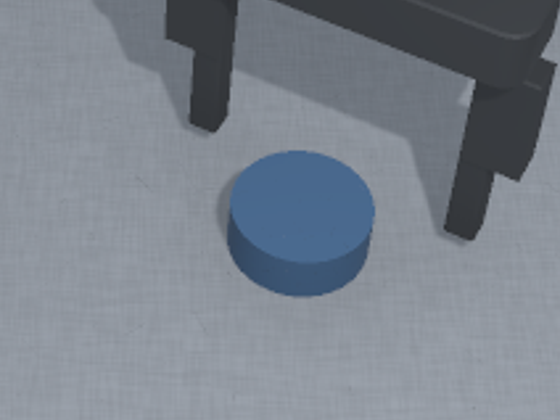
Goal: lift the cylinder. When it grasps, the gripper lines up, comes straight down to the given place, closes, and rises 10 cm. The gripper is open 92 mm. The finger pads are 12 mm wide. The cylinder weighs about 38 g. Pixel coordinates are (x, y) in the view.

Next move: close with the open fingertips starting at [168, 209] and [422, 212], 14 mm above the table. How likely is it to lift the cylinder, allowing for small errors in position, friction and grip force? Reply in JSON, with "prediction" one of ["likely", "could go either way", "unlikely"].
{"prediction": "likely"}
